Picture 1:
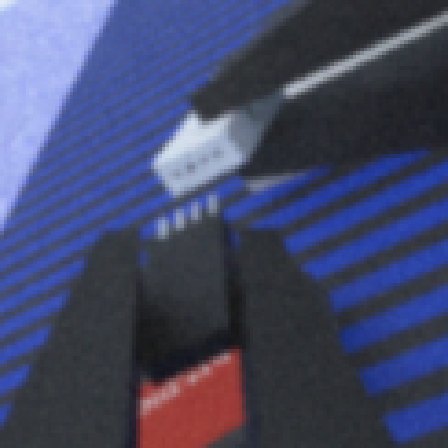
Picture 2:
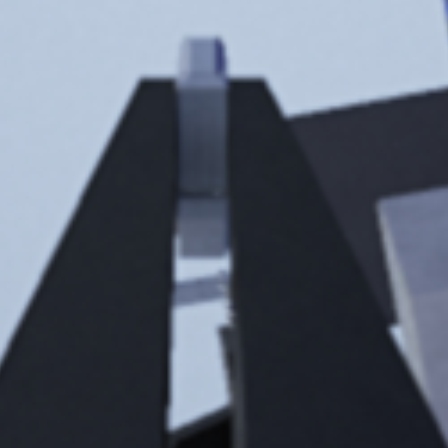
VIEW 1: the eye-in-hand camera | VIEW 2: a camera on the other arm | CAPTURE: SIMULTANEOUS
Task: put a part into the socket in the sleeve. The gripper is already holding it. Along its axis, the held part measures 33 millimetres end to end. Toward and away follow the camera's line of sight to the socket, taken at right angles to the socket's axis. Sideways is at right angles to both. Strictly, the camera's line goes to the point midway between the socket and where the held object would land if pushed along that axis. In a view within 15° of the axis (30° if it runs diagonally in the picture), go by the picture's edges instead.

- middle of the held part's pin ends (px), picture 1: [188, 208]
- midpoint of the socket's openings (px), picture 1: [197, 164]
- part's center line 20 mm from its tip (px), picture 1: [190, 291]
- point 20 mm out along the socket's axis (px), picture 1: [145, 240]
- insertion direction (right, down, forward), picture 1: [0.32, -0.36, 0.88]
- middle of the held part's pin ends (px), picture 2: [225, 277]
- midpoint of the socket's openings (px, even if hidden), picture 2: [202, 230]
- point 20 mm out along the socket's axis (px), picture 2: [201, 369]
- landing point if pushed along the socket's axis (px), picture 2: [225, 227]
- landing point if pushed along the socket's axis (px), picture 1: [205, 183]
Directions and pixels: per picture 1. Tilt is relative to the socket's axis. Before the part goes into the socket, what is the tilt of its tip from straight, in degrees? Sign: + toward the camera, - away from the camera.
-13°
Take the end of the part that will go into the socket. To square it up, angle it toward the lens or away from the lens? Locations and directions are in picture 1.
Toward the lens
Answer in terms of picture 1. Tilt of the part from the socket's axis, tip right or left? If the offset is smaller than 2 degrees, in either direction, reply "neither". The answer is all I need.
left
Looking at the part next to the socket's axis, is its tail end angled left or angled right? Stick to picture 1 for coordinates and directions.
right
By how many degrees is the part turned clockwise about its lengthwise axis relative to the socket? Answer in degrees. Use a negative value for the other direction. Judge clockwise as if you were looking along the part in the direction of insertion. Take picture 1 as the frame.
7
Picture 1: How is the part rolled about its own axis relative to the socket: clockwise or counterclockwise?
clockwise
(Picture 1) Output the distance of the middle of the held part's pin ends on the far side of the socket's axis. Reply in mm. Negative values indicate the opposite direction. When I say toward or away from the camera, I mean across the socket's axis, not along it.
2
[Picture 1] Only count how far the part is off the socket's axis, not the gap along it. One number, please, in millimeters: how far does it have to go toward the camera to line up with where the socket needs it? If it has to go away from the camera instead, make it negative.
+2 mm
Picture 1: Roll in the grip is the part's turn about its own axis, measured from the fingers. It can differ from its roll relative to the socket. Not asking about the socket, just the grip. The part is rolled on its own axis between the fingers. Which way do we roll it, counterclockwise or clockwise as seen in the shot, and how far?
Clockwise, 28°
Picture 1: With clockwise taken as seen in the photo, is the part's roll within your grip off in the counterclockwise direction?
Yes
